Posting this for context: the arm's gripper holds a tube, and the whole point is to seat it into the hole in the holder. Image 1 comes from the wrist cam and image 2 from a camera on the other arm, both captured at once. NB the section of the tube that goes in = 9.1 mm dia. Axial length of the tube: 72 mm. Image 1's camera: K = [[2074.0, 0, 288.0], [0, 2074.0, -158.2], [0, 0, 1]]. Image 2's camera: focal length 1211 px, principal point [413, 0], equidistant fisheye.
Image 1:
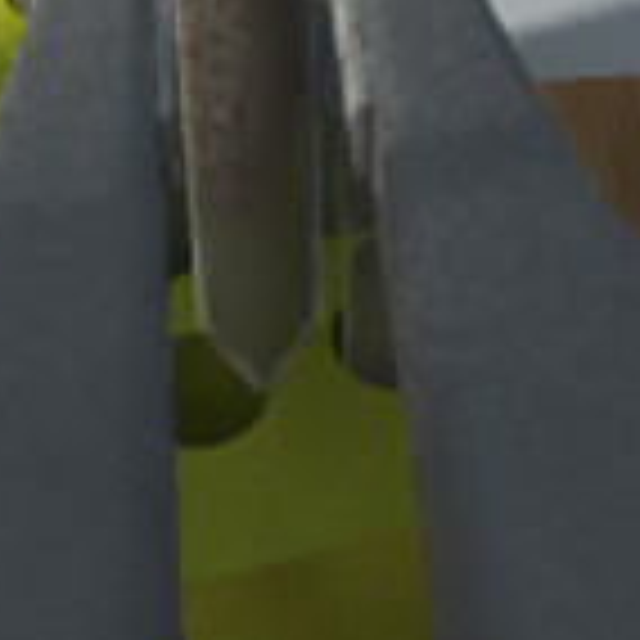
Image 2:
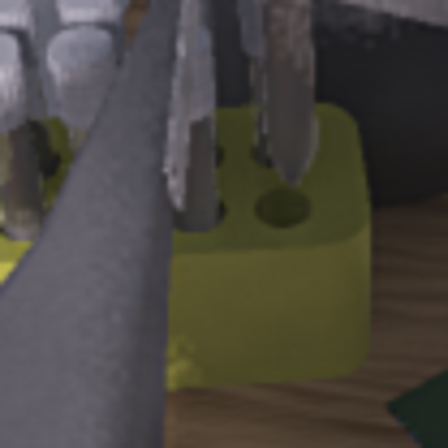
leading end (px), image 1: [263, 380]
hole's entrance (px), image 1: [200, 388]
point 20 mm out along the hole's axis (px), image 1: [186, 211]
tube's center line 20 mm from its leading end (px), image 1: [255, 200]
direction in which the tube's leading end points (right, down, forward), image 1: [0.02, 0.79, 0.62]
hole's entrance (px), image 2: [283, 207]
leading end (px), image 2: [293, 183]
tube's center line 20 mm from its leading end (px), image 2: [289, 100]
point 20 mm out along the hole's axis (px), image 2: [278, 126]
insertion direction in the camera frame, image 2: [-0.03, 0.83, 0.56]
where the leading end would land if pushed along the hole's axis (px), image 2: [293, 190]
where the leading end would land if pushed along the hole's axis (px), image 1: [264, 395]
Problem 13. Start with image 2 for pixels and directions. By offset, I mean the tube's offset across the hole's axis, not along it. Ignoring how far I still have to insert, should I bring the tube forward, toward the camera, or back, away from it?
I should bring it forward.
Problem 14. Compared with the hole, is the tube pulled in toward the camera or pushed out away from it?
Pushed out
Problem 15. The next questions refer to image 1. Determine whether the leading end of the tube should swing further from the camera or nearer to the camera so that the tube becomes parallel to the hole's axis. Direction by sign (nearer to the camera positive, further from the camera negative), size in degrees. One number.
0.0
